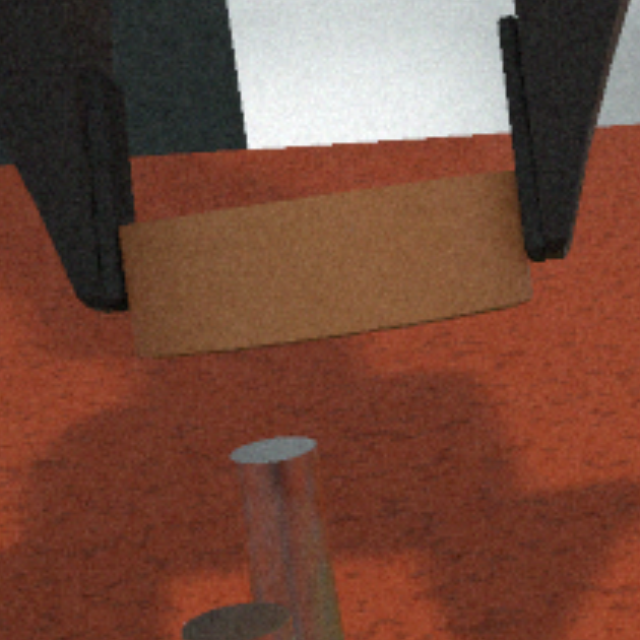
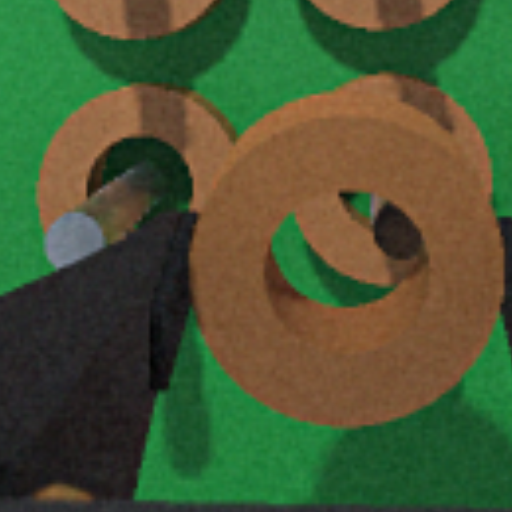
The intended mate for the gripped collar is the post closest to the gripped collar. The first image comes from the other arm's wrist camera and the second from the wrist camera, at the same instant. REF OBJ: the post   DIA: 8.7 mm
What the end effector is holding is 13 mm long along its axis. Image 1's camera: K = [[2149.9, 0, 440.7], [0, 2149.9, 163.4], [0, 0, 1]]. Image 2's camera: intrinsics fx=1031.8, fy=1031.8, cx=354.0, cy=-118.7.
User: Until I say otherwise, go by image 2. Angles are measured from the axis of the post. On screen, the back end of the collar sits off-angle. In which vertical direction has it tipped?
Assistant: Down
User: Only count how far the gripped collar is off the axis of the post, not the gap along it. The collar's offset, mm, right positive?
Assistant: -8.2 mm
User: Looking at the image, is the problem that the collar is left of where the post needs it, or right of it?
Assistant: It's left of it.
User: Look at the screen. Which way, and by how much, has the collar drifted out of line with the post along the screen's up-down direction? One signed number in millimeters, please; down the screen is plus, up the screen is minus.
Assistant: -1.9 mm
